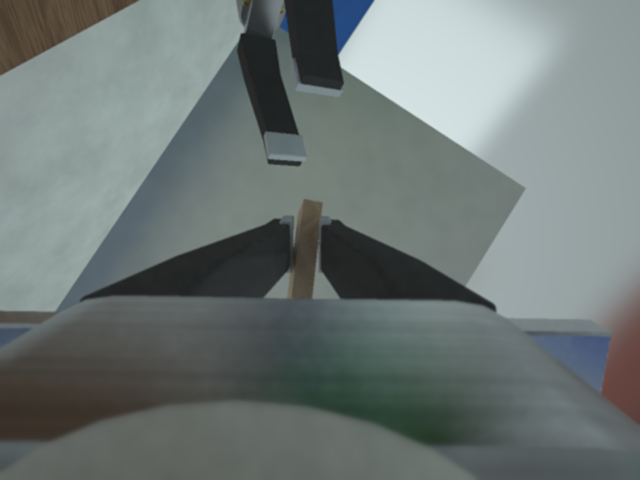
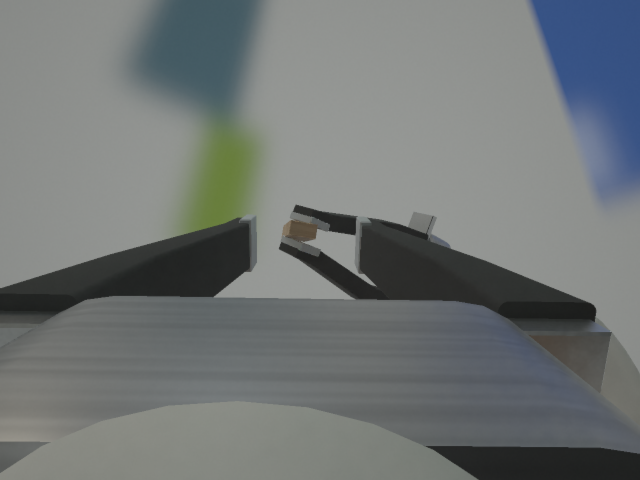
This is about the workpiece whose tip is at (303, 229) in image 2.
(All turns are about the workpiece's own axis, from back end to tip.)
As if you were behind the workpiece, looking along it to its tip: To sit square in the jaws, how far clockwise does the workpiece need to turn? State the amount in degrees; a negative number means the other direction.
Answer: -11

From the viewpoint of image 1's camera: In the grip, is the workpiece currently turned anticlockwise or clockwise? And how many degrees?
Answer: Clockwise, 11°

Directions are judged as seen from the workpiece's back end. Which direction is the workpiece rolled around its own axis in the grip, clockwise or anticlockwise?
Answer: Clockwise

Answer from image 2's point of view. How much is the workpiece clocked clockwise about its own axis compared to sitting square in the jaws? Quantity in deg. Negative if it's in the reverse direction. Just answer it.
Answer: -11

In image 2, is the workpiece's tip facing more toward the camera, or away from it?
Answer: Toward
